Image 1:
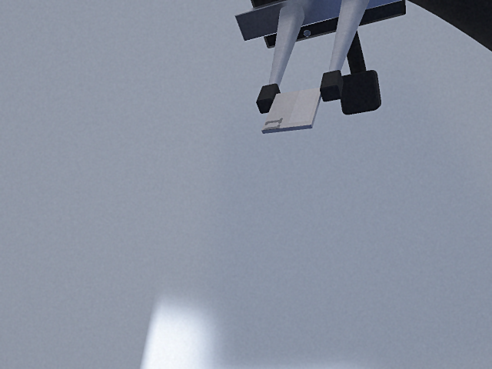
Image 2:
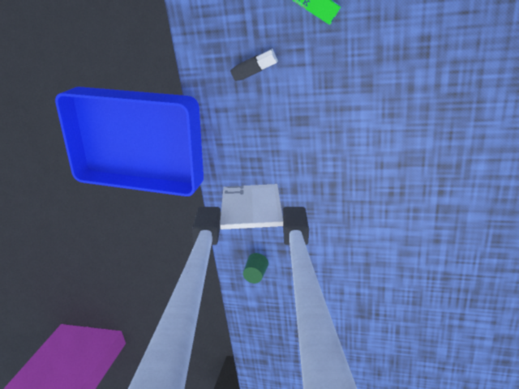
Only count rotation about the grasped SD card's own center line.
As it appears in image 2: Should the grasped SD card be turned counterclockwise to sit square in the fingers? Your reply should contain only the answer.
No
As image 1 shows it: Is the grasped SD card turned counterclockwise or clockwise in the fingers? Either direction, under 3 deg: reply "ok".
ok
